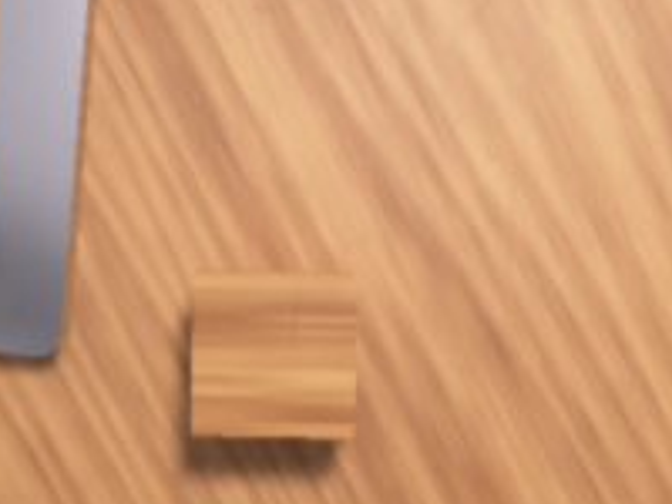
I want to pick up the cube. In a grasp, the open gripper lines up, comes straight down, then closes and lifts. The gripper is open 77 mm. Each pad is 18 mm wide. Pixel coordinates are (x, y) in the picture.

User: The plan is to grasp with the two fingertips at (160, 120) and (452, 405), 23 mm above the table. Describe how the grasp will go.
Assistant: It slips out as the fingers close.
